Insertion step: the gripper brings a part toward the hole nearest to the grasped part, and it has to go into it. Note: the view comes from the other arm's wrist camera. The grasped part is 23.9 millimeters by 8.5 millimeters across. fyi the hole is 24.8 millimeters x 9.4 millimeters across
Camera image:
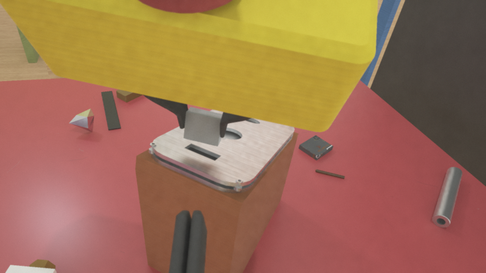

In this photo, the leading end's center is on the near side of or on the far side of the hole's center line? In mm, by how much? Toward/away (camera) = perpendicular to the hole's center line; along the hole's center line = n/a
near side, 3 mm

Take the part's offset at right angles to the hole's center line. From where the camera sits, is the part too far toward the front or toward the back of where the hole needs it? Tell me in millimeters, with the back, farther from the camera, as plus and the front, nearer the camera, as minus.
-3 mm

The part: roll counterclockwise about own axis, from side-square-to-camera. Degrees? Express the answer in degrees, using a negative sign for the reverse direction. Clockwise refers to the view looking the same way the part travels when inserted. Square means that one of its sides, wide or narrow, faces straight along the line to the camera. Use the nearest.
-12.7

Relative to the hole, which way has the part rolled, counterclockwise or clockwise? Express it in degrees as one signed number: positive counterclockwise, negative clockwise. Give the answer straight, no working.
+14.2

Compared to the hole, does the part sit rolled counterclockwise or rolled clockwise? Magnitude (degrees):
counterclockwise, 14.2 degrees

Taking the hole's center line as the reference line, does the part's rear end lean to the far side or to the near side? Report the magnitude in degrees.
near side, 2.9 degrees

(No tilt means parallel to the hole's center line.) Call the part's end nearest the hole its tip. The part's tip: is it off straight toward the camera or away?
Away, by 2.9°.
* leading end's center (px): (202, 140)
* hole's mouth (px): (202, 151)
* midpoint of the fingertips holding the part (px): (204, 125)
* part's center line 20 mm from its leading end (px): (205, 113)
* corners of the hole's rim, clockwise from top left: (184, 147), (191, 143), (221, 155), (214, 160)
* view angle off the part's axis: 60.8 degrees
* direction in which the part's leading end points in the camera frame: [-0.17, 0.87, 0.46]
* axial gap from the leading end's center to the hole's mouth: 11 mm
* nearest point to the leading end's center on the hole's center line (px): (205, 138)
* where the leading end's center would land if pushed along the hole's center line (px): (199, 153)
